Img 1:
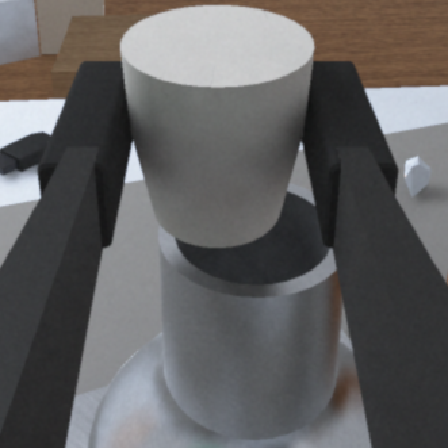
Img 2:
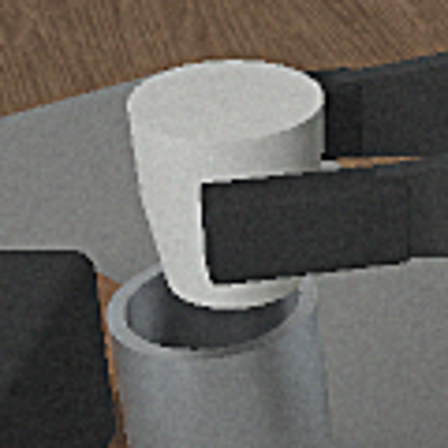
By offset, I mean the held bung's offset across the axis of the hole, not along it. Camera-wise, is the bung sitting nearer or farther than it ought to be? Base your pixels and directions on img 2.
nearer
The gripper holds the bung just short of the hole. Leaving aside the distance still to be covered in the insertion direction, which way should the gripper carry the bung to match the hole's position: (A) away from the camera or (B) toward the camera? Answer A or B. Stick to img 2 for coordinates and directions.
A
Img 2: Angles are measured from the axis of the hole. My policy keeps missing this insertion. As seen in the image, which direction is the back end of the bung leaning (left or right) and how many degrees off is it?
Right, 3 degrees
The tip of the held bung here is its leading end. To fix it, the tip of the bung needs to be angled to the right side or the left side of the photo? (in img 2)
It needs to be angled to the right side.
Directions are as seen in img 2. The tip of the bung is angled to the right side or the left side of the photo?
It is angled to the left side.
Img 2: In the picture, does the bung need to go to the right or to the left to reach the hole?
It needs to go to the left.
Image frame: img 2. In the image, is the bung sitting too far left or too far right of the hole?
Right
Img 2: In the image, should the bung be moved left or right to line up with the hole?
Left
